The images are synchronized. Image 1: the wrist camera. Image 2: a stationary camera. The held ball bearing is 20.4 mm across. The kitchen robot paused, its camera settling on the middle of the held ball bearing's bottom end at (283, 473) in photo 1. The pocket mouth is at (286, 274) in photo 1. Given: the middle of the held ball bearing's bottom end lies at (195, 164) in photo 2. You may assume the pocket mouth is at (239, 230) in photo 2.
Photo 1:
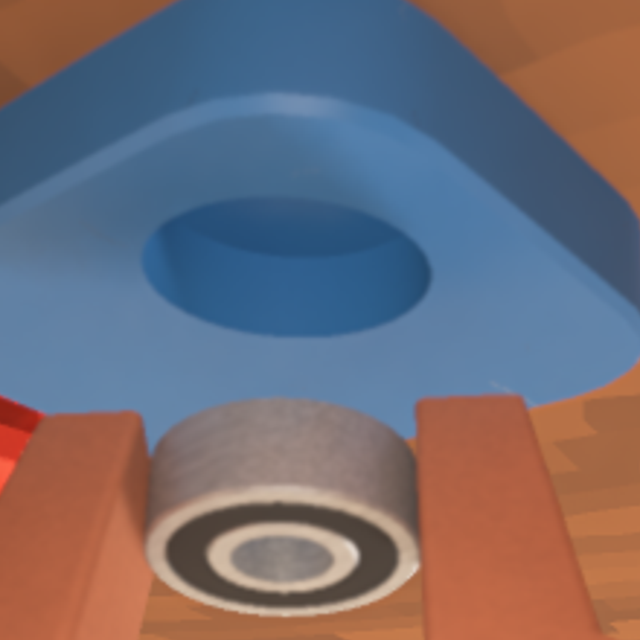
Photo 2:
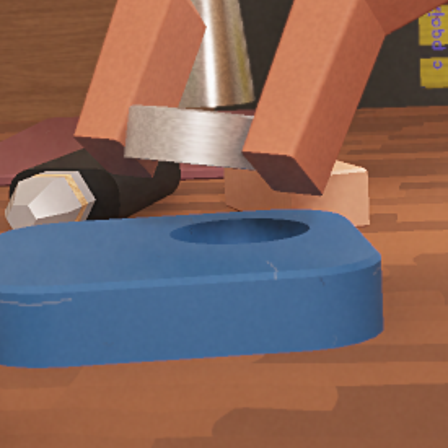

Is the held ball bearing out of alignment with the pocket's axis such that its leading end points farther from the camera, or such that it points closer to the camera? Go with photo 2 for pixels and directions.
closer
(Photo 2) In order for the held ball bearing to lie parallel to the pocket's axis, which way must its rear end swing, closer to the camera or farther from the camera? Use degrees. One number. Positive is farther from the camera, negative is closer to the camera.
-8
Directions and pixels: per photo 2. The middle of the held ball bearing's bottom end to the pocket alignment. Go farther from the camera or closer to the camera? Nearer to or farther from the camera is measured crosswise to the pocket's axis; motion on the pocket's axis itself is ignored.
farther
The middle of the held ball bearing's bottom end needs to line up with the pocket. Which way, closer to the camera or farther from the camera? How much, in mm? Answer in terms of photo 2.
farther, 8.5 mm
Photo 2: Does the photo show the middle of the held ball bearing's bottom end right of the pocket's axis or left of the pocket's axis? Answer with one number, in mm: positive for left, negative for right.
6.0
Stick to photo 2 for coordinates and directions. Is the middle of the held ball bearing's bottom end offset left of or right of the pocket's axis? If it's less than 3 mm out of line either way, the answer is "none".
left
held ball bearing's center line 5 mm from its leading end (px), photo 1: (282, 531)
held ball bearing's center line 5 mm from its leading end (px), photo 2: (198, 129)
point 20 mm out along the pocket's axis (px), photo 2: (233, 97)
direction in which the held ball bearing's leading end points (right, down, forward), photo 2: [-0.10, 0.99, 0.01]
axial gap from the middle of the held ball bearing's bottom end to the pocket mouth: 11.5 mm
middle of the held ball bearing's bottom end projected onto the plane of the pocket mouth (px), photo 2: (199, 243)
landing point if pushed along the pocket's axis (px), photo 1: (292, 337)
